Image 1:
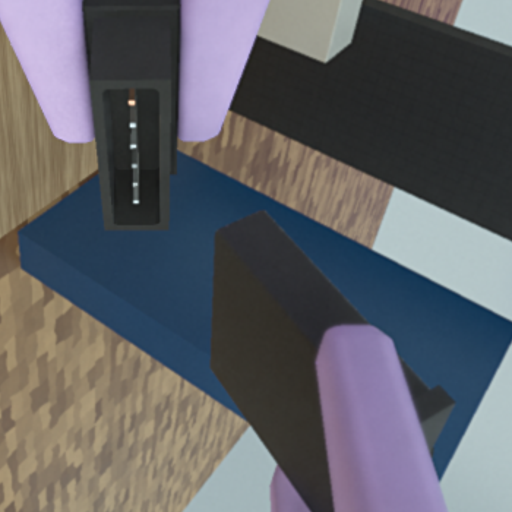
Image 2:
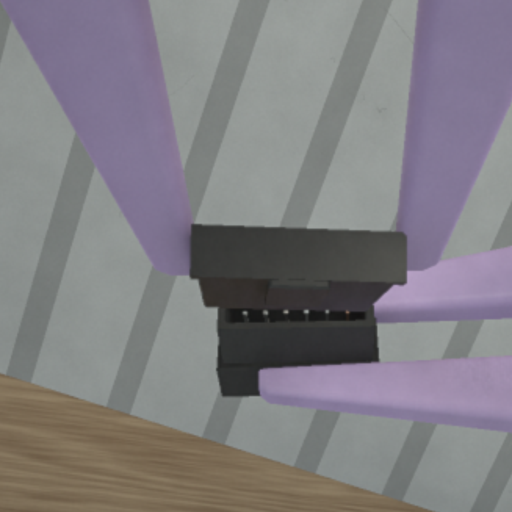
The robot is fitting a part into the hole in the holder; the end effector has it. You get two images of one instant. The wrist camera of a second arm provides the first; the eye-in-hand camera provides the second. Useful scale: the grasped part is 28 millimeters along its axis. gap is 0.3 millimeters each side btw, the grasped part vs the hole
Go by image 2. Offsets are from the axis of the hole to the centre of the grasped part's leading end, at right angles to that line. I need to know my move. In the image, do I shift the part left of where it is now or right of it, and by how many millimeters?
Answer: Right of it, 1.5 mm
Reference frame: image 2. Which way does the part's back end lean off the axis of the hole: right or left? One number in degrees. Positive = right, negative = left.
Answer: 5
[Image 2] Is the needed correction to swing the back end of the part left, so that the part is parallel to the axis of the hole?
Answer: Yes
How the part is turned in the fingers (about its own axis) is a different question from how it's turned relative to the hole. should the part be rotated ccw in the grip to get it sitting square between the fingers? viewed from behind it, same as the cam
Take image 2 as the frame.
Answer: yes
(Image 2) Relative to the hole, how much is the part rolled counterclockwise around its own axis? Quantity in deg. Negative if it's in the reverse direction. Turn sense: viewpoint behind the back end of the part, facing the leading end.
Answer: 0
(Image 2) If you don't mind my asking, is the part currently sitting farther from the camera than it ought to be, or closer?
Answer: closer
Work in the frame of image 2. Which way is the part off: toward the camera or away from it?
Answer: Toward the camera, 12.5 mm.
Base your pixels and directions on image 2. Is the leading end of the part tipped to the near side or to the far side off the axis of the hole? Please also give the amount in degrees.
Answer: Far side, 29°
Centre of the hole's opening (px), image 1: [133, 164]
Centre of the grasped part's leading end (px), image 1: [233, 295]
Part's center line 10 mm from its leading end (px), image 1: [281, 356]
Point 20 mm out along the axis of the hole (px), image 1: [131, 286]
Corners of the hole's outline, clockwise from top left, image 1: [101, 89], [159, 88], [160, 224], [113, 225]
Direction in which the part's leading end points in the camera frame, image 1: [-0.47, -0.62, 0.63]
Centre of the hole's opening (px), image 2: [296, 307]
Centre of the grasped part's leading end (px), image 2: [286, 290]
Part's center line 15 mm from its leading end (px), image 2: [293, 273]
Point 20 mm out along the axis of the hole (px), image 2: [292, 240]
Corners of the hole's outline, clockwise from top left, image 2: [226, 294], [365, 291], [367, 320], [224, 323]
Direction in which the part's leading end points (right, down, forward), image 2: [-0.12, 0.10, 0.99]
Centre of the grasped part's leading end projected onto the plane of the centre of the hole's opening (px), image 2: [291, 358]
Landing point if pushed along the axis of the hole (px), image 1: [223, 167]
